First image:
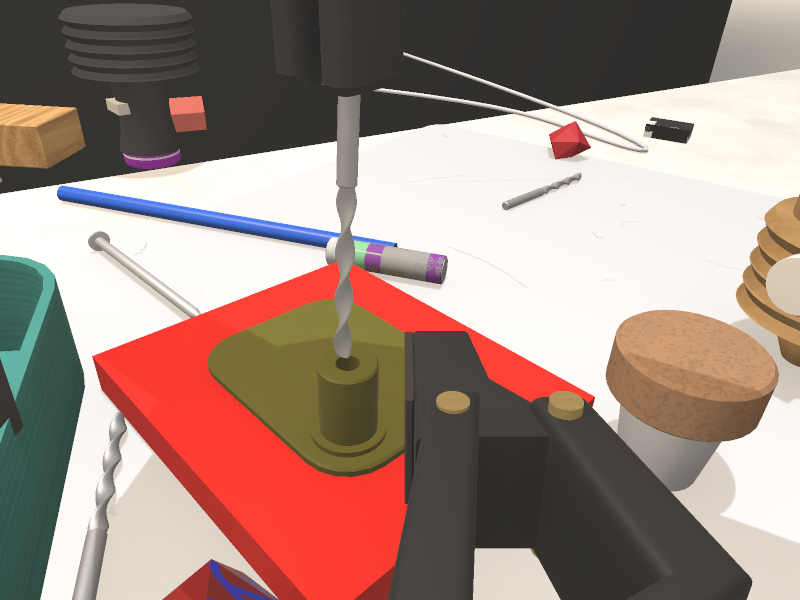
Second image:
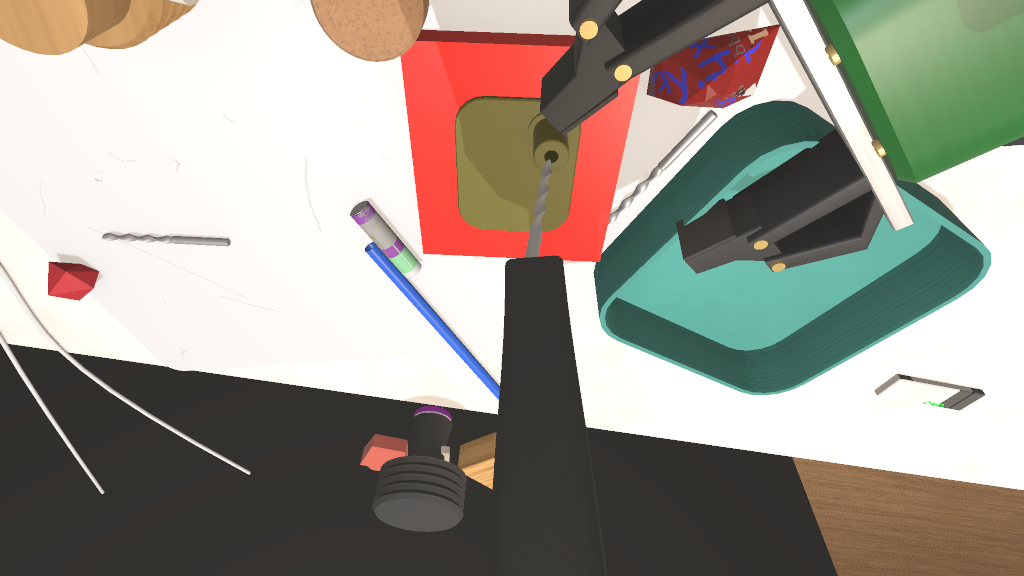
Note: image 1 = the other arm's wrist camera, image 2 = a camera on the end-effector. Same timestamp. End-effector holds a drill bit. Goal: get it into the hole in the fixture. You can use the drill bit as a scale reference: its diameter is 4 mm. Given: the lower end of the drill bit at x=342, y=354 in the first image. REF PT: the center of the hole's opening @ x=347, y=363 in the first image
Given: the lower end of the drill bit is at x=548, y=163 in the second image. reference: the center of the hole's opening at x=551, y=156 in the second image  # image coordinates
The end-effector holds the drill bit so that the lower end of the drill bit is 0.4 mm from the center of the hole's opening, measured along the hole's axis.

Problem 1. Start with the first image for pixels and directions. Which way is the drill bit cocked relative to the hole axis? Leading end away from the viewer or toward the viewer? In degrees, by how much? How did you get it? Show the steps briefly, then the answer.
If it were straight, the drill bit would be seen about 54° from end-on
It's seen about 62° from end-on
Its tail end leans 62 - 54 = 8° away from the viewer, so its leading end points toward the viewer
Final answer: Toward, 8°
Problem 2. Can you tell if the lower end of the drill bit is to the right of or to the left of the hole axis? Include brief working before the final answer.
Leading end at x=342, y=354, hole at x=347, y=363
Gap along the axis ≈ 0.4 mm
Pushed straight in, it lands at x=342, y=355
Its miss has a component of 5.4 px to the left
Scale that way ≈ 4.84 px/mm
Offset = 5.4 / 4.84 = 1.1 mm
Final answer: Left
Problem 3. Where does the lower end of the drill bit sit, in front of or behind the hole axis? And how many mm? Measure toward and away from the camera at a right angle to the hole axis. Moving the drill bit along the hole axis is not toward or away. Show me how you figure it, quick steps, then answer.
The first image: leading end at x=342, y=354, hole at x=347, y=363
The second image: leading end at x=548, y=163, hole at x=551, y=156
Let g be the gap along the axis, d the offset away from the first image's camera, and s the offset to the right in the first image
s ≈ -1.1 mm
In the first image it looks 1.8 mm out along the axis: 0.8 g + 0.6 d = 1.8
In the second image it looks -1.1 mm across the axis (right is positive): -0.73 d - 0.68 s = -1.1
Solving: g = 0.4 mm, d = 2.5 mm
Final answer: Behind, 2.5 mm
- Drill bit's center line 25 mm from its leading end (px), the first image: x=345, y=239
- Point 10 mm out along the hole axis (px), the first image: x=347, y=322
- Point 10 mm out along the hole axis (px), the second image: x=552, y=172
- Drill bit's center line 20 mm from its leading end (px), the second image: x=542, y=199
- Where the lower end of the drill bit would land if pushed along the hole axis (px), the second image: x=548, y=163
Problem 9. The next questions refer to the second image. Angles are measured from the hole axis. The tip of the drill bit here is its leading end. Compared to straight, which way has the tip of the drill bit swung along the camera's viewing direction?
Toward the camera
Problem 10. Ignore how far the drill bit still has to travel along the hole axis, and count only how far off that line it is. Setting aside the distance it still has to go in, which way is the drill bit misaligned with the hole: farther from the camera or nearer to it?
Farther
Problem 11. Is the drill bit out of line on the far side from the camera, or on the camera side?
On the far side from the camera, 2.6 mm.
